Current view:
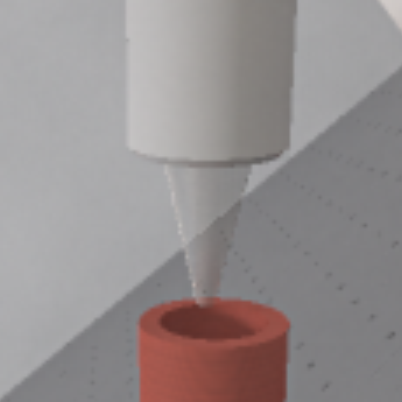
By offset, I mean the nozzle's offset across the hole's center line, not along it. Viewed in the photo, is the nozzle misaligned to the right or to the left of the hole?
Left

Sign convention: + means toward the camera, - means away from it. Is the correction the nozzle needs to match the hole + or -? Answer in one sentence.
The correction is +.

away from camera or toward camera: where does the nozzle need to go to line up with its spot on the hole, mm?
toward camera, 2.7 mm
